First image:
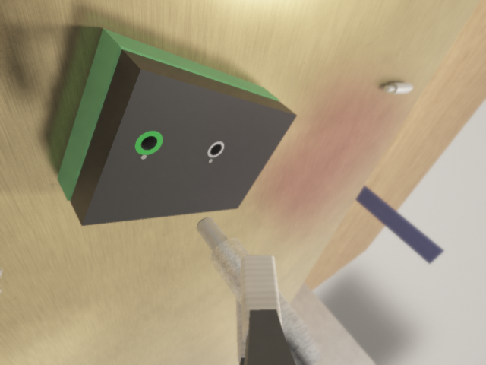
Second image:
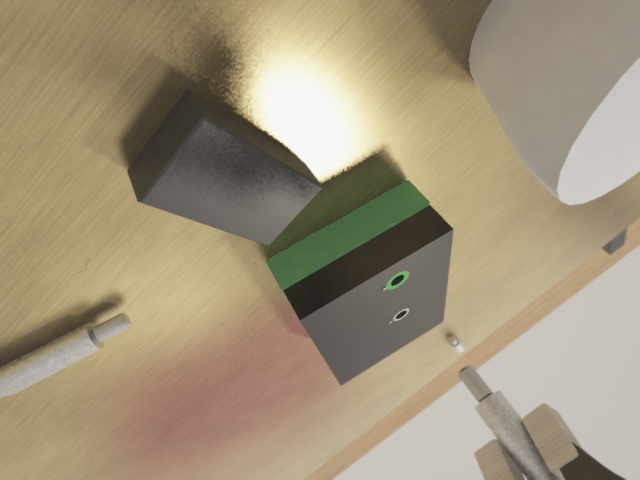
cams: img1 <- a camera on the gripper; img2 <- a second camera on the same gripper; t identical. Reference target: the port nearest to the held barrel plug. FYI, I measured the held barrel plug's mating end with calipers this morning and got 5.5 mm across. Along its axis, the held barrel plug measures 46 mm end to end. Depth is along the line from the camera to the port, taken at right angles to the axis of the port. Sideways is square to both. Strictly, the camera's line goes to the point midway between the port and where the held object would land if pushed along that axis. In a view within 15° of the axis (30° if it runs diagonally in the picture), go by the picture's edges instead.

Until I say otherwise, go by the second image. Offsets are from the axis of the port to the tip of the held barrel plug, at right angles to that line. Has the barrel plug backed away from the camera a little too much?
No
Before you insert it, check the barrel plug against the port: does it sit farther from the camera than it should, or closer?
Closer
